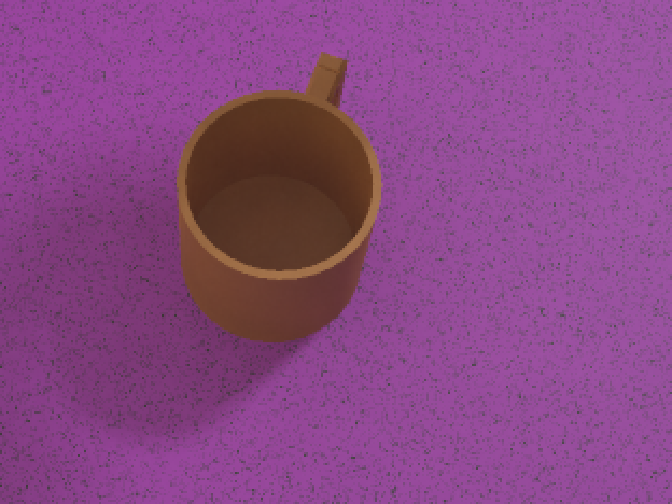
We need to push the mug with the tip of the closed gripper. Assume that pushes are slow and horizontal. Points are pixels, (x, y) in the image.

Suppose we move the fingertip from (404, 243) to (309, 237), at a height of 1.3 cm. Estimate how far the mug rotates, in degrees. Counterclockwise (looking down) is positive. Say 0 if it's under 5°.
0
